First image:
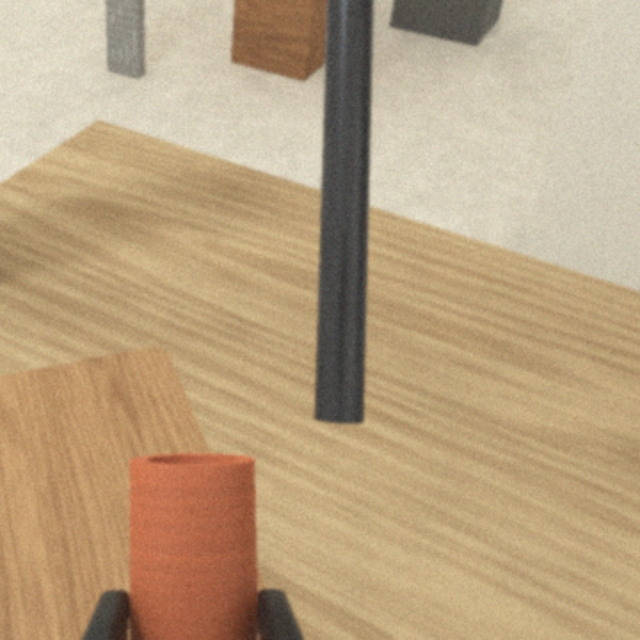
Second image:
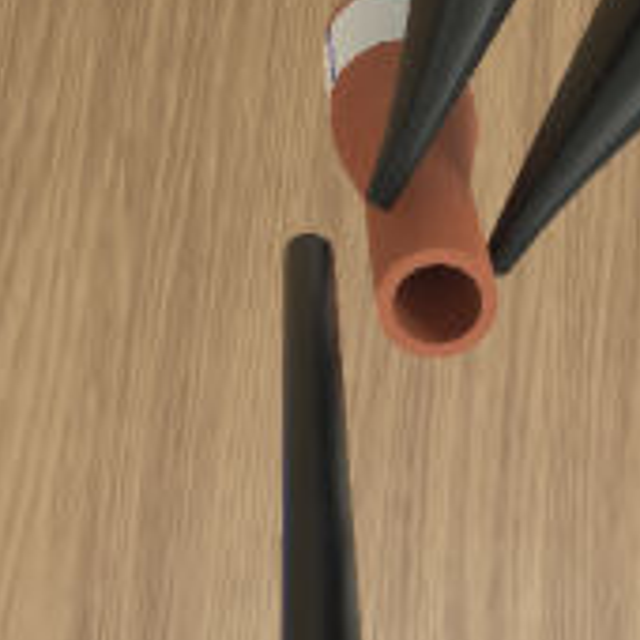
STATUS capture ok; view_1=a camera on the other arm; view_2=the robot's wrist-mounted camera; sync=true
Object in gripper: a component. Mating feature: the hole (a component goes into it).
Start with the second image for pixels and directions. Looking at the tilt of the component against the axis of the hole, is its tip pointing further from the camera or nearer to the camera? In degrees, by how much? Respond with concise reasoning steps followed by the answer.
Tip at x=308, y=256
50 mm back along its center line: x=315, y=448
If it were straight, that would be at x=319, y=492
The difference has a component of 43.8 px nearer to the camera
At about 9.33 px/mm, that's 43.8 / 9.33 = 4.7 mm
Its tail end leans asin(4.7 / 50) = 5° that way, so its tip points further from the camera
So: 5 degrees further
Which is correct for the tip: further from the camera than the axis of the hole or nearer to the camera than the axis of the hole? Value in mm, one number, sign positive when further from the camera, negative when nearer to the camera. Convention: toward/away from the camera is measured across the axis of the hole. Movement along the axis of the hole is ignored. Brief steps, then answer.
The second image: tip at x=308, y=256, hole at x=437, y=304
The first image: tip at x=338, y=420, hole at x=192, y=459
Let g be the gap along the axis, d the offset away from the second image's camera, and s the offset to the right in the second image
s ≈ -14.6 mm
In the second image it looks -8.1 mm out along the axis: 0.47 g + 0.88 d + 0.06 s = -8.1
In the first image it looks 4.4 mm out along the axis: 1.0 g + 0.08 d - 0.06 s = 4.4
Solving: g = 4.4 mm, d = -10.5 mm
So: -10.5
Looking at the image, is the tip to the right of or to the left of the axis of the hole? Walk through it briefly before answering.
Tip at x=308, y=256, hole at x=437, y=304
Gap along the axis ≈ 4.3 mm
Pushed straight in, it lands at x=308, y=241
Its miss has a component of 121.1 px to the left
Scale that way ≈ 8.29 px/mm
Offset = 121.1 / 8.29 = 14.6 mm
So: left
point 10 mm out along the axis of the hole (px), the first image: x=191, y=374
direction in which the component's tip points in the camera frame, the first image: [-0.05, 0.99, -0.11]
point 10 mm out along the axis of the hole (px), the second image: x=444, y=343
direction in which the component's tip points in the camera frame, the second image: [0.01, -0.31, 0.95]
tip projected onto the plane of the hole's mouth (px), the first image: x=340, y=456
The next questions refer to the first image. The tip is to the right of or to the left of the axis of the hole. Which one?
right
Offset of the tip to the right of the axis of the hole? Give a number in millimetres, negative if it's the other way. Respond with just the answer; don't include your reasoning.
+17.8
